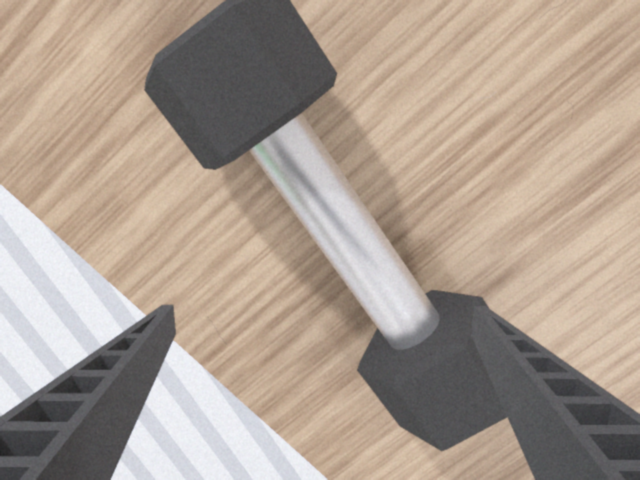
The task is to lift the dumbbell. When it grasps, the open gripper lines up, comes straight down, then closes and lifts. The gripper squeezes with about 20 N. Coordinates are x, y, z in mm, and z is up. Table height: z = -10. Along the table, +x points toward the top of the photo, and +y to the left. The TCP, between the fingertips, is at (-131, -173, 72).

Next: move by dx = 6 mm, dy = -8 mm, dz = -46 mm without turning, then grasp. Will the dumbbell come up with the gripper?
No
